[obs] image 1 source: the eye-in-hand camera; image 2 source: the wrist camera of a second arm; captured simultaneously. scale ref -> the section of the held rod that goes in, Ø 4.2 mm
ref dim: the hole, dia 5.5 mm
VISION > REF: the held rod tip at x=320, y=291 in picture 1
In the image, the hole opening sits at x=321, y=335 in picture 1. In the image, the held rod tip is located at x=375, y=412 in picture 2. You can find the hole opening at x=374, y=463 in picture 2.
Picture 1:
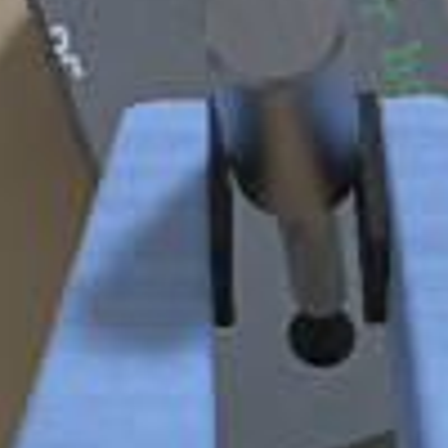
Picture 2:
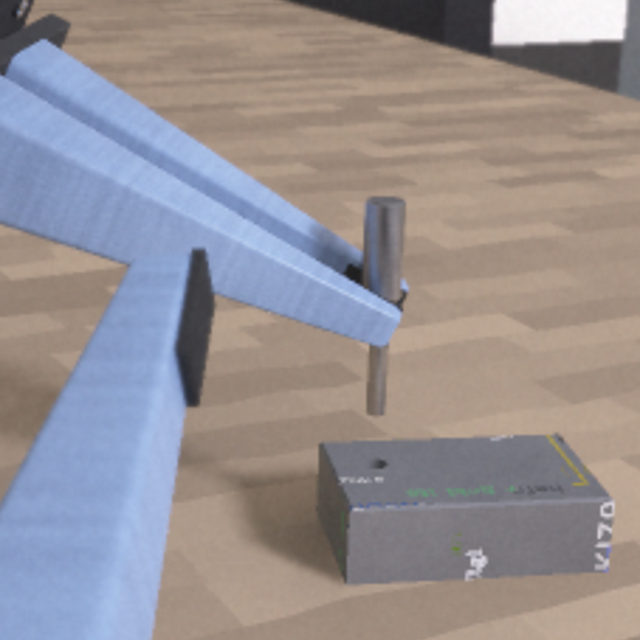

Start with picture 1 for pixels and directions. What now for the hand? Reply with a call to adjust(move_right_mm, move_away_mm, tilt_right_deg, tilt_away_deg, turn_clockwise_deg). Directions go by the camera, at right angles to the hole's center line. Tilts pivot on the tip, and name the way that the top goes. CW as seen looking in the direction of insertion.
adjust(0.0, 0.5, 3, 1, 0)
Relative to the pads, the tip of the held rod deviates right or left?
right
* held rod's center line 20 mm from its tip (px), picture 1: x=302, y=193
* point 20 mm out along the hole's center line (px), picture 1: x=319, y=246
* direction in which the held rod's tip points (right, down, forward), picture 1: [0.20, 0.42, 0.89]
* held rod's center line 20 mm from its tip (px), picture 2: x=379, y=323
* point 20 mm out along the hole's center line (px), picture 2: x=379, y=377
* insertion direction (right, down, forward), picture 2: [-0.04, 0.96, 0.27]
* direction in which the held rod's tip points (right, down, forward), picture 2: [-0.04, 0.97, 0.22]
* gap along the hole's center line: 11.8 mm
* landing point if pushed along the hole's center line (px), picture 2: x=372, y=463
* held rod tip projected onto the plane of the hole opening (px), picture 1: x=321, y=341
